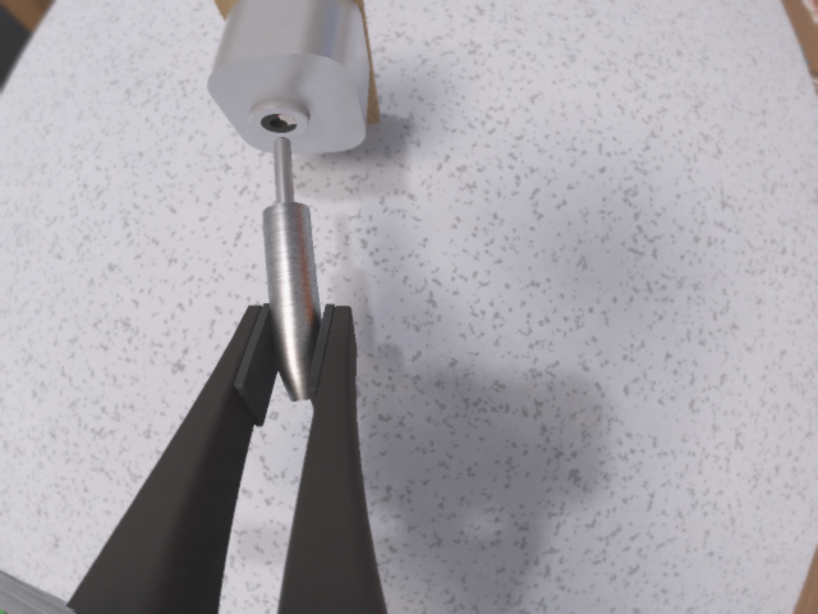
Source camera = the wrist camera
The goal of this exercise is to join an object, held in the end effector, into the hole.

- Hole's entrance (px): [278, 123]
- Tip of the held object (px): [281, 140]
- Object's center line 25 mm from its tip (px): [288, 242]
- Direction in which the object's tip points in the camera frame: [-0.15, -0.98, 0.14]
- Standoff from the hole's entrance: 4.8 mm
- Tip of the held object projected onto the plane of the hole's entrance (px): [284, 122]
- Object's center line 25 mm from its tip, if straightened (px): [269, 244]

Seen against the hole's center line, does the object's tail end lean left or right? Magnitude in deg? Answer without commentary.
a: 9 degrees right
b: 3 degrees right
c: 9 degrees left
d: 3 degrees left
a

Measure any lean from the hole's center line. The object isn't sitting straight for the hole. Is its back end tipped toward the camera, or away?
Toward

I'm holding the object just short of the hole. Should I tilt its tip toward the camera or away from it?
Toward the camera.

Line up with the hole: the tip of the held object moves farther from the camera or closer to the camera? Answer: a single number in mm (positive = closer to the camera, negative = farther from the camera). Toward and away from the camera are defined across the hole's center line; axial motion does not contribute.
-0.8
